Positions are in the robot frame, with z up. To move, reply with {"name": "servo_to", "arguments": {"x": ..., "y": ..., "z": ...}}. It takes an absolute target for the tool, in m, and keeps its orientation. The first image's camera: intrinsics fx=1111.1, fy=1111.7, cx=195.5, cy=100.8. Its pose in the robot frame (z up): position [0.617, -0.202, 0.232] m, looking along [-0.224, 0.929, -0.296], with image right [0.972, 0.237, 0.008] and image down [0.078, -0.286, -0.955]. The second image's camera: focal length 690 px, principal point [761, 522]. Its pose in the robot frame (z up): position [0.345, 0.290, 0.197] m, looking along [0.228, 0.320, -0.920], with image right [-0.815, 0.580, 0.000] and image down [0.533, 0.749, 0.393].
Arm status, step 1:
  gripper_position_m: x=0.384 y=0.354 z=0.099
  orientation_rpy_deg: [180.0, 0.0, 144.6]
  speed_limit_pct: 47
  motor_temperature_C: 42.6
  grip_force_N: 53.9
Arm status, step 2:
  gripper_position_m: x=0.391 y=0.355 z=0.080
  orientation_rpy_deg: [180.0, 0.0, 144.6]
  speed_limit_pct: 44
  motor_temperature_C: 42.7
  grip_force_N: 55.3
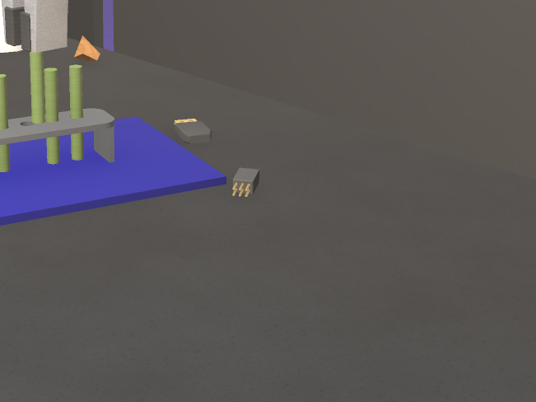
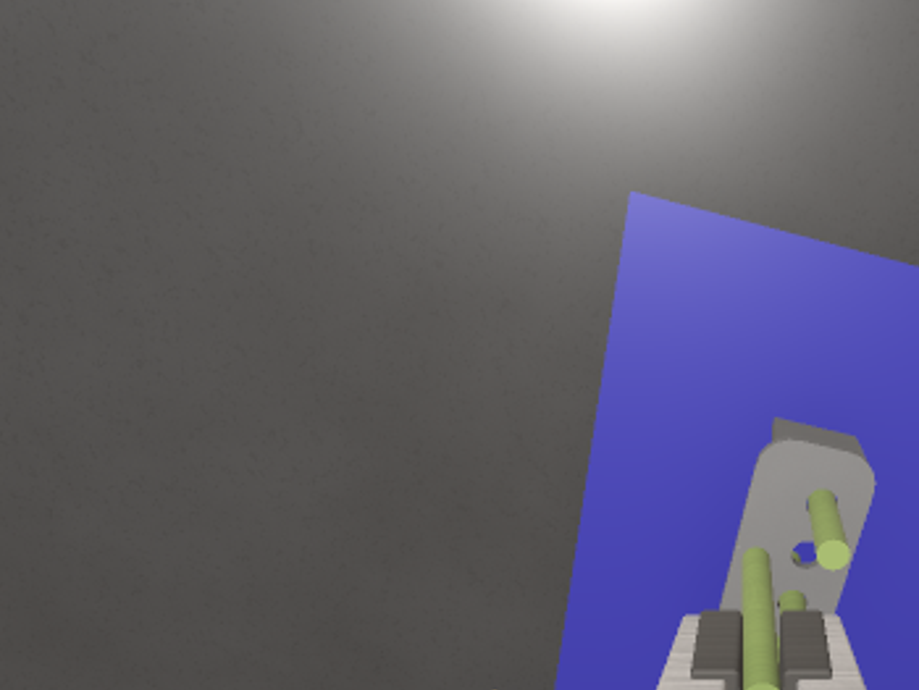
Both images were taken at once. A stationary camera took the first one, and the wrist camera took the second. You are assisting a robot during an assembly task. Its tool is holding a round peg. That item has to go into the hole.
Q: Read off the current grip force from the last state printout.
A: 55.3 N
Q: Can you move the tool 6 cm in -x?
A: {"name": "servo_to", "arguments": {"x": 0.331, "y": 0.355, "z": 0.080}}
